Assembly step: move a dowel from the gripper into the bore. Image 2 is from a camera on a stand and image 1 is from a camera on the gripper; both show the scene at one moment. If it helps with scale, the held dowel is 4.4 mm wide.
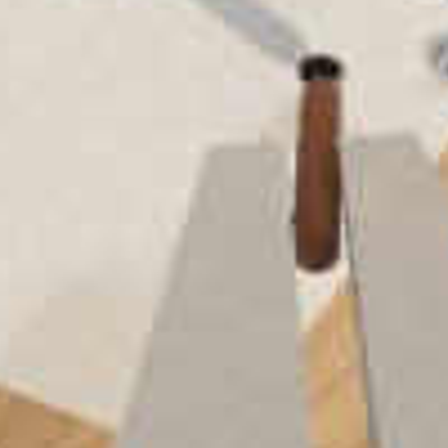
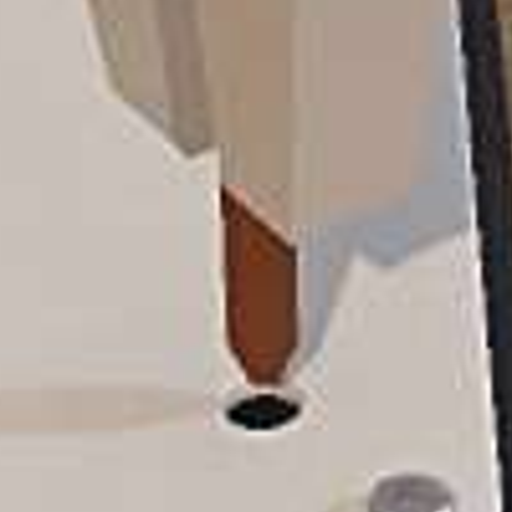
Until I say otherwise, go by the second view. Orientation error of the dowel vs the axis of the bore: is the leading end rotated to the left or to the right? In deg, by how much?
1° left
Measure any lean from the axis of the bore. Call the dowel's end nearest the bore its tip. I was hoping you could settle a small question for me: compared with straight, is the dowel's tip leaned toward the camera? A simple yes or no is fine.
Yes
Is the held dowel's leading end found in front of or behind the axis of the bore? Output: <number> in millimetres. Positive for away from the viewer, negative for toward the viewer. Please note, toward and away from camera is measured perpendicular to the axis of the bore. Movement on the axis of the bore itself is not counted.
0.1
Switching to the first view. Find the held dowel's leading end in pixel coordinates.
(321, 84)
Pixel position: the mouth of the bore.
(320, 75)
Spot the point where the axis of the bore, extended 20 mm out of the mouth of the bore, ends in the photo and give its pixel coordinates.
(335, 204)
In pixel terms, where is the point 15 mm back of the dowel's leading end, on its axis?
(318, 170)
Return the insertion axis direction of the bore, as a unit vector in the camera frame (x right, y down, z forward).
[-0.02, -0.45, 0.89]
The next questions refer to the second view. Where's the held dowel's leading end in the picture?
(263, 377)
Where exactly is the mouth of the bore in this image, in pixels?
(262, 400)
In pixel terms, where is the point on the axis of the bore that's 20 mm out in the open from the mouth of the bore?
(244, 139)
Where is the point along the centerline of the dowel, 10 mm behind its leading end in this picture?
(259, 237)
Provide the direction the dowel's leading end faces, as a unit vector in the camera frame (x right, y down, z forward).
[0.01, 0.88, 0.48]
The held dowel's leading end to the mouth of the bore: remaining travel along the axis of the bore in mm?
1.8 mm
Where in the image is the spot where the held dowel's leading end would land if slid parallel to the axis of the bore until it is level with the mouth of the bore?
(265, 400)
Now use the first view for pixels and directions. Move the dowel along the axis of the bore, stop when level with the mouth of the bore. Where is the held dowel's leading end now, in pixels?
(320, 74)
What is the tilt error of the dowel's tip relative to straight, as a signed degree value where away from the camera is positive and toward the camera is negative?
+5°
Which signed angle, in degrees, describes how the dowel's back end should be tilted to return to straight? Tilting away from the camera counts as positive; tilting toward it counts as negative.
+5°
